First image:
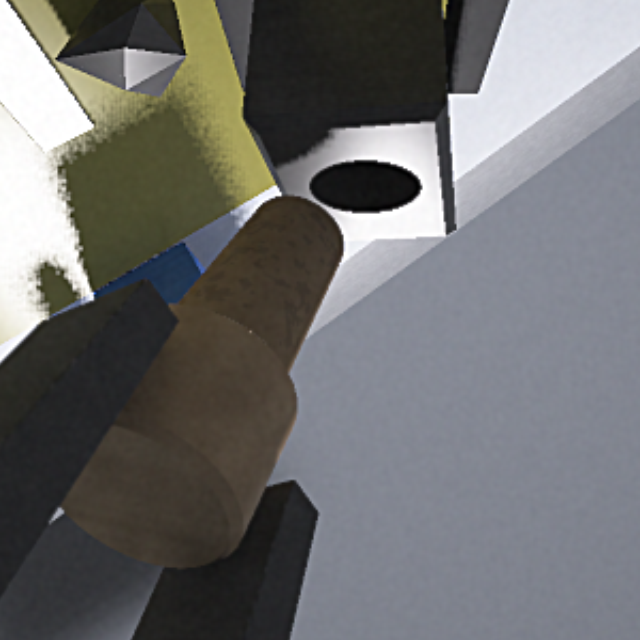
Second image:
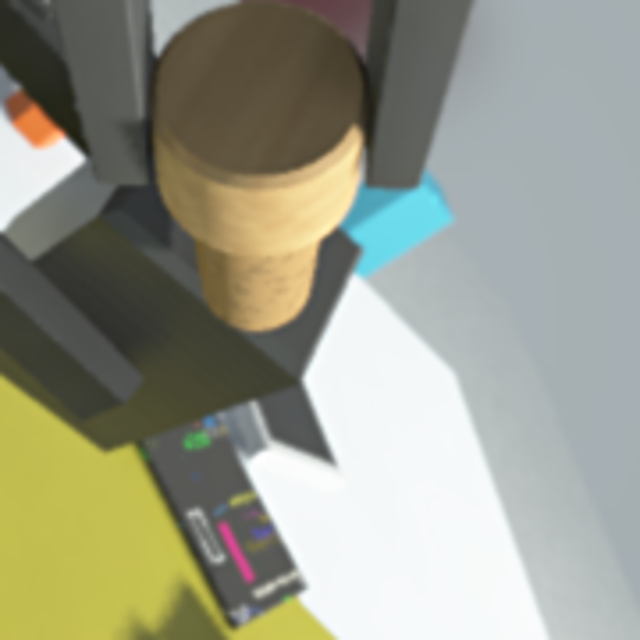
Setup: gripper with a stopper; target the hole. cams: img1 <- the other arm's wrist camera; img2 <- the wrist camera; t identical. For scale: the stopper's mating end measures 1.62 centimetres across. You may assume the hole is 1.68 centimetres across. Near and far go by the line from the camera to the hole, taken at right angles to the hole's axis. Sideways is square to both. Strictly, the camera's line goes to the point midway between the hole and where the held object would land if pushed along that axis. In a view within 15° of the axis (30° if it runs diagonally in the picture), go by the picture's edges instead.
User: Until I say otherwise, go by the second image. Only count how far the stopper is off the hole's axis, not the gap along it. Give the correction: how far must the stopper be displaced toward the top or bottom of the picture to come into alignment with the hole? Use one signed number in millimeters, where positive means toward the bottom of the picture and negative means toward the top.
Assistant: -8 mm
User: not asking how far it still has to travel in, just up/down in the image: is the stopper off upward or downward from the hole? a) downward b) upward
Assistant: a
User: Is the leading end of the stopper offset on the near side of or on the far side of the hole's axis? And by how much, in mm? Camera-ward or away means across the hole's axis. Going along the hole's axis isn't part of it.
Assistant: Near side, 8 mm
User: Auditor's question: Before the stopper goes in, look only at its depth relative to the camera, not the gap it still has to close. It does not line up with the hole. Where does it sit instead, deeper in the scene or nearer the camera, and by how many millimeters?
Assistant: Nearer the camera, 8 mm
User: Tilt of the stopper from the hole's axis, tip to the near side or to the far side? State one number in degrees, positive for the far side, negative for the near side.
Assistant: 27
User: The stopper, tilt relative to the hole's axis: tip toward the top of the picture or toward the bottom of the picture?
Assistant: Down
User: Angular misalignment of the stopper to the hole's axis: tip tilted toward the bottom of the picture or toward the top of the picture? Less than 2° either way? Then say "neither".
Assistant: Down
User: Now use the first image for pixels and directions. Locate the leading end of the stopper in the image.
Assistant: [297, 238]
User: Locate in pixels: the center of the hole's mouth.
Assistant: [365, 188]
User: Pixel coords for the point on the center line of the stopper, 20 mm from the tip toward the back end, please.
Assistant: [243, 323]
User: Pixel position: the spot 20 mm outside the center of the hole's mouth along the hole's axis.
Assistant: [365, 318]
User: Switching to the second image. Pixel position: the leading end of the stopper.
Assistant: [255, 279]
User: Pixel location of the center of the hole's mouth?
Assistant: [245, 223]
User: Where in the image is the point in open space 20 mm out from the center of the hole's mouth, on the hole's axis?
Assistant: [331, 174]
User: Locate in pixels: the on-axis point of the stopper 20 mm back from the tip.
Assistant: [257, 210]
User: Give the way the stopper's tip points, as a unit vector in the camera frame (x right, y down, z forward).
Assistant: [0.00, 0.38, 0.92]
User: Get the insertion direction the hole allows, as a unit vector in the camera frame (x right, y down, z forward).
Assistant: [-0.56, 0.25, 0.79]
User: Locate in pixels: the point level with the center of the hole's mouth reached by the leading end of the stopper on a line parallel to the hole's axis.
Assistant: [231, 291]
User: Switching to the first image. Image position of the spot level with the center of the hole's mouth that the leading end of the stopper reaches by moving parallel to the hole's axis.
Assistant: [299, 202]
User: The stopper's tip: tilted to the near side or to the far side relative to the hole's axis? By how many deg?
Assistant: Far side, 30°
